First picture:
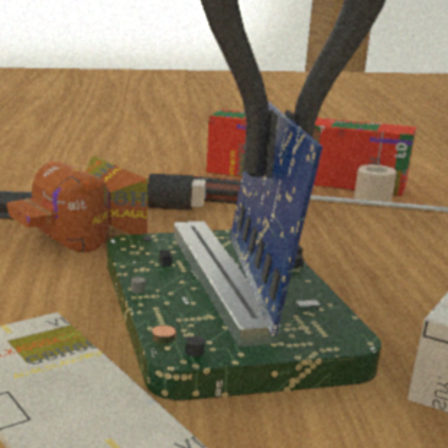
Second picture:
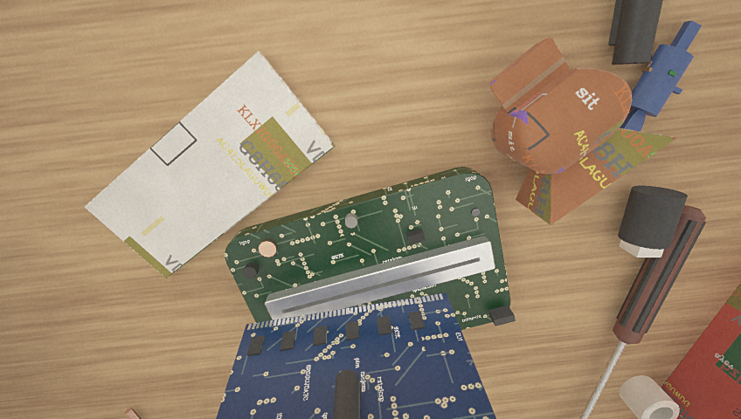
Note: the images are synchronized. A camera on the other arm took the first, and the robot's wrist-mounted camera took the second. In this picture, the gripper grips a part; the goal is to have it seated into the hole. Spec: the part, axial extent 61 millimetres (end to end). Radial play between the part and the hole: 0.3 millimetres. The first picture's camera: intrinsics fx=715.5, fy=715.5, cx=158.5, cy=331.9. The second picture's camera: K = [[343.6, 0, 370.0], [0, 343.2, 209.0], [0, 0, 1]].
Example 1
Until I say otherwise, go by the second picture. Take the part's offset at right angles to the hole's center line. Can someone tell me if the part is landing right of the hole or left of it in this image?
It's landing left of it.

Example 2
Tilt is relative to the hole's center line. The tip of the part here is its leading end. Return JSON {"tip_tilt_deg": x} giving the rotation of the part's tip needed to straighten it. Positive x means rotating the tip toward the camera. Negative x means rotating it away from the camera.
{"tip_tilt_deg": -8}

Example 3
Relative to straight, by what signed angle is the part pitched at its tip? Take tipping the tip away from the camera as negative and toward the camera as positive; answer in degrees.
+8°

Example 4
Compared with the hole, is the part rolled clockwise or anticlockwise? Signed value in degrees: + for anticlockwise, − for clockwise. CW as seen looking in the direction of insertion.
-8

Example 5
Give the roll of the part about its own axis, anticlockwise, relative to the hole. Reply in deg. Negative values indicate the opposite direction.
-8

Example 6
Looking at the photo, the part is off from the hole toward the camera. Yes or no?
No

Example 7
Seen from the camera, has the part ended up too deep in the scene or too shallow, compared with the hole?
Too deep
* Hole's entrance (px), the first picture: [219, 265]
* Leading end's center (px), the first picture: [249, 279]
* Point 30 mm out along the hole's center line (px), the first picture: [223, 192]
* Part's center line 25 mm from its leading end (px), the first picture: [263, 216]
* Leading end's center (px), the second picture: [346, 309]
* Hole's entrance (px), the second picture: [379, 286]
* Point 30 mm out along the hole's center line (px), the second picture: [383, 329]
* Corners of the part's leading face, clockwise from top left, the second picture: [251, 323], [440, 293], [441, 295], [252, 325]
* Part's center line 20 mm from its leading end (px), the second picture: [347, 343]
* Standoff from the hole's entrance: 1.2 mm
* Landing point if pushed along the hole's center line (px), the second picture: [346, 307]
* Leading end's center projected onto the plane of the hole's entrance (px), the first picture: [249, 282]

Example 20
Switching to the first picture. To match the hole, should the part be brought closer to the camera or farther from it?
Farther

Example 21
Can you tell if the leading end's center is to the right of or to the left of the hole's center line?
Right

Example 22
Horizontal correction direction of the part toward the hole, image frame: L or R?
L
